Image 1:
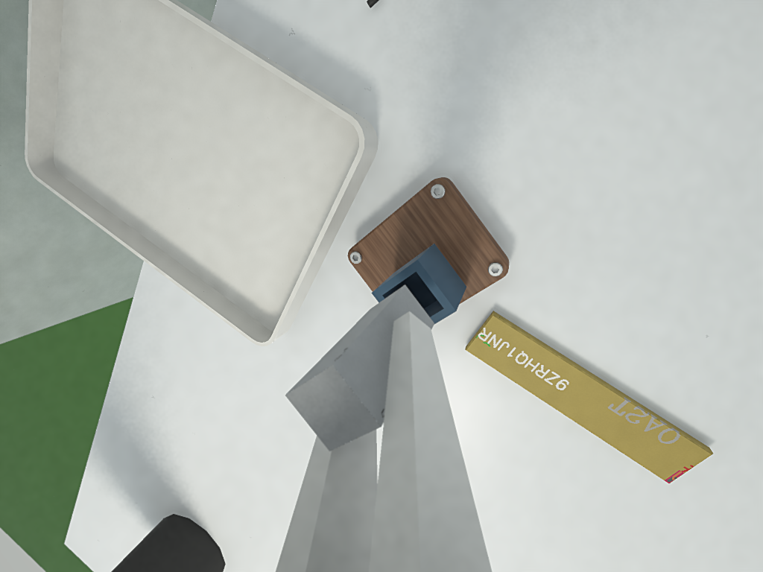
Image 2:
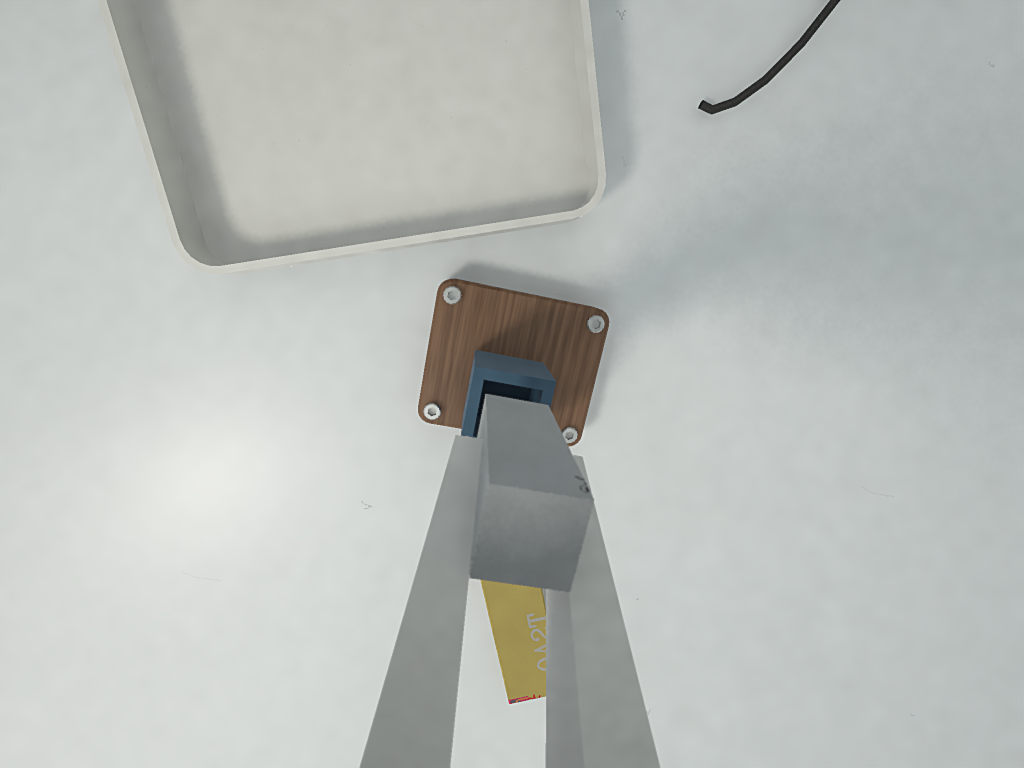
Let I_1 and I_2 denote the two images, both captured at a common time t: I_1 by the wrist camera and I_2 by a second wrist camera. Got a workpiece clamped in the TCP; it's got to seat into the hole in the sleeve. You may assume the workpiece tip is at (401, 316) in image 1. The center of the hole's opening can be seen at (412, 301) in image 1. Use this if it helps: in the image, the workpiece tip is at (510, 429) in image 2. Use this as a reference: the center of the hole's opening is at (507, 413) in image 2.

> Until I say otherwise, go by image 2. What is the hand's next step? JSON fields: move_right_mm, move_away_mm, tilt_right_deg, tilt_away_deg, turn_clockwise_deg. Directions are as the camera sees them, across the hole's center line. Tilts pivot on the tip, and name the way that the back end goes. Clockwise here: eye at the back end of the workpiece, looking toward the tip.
{"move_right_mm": 0.0, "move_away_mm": -0.1, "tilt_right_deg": 0, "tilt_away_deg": 0, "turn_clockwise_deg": 0}
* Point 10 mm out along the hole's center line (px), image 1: (405, 311)
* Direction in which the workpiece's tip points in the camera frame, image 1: [0.34, -0.32, 0.89]
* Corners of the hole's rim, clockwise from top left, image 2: (483, 379), (542, 390), (530, 446), (472, 436)
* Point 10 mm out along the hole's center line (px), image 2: (509, 423)
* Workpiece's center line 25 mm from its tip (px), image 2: (517, 465)
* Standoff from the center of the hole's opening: 14.9 mm
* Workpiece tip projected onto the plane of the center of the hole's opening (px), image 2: (507, 413)
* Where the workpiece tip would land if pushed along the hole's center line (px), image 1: (412, 301)
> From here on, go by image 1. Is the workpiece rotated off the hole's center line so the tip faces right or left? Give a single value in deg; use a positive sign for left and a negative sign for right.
0.0
